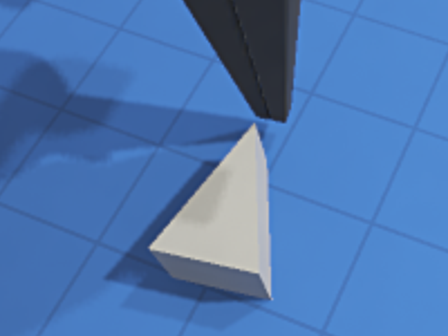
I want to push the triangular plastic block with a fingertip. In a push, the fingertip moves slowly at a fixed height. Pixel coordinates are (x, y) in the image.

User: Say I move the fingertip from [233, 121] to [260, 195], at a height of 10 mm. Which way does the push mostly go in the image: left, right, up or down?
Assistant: down

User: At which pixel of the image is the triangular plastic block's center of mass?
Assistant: [230, 228]

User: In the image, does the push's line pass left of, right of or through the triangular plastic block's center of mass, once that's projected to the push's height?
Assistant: Right of it

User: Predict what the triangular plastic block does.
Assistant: It slides, and turns clockwise by about 35° (seen from above).
